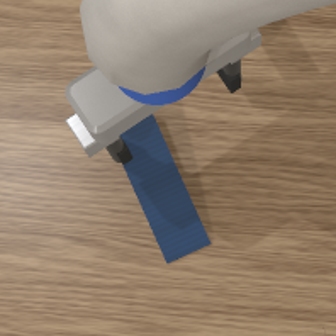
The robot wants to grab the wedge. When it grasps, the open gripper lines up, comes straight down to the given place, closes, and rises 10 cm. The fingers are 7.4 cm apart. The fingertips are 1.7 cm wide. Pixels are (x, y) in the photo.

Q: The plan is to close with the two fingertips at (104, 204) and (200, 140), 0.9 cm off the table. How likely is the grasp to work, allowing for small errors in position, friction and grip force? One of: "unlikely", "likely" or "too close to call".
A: too close to call
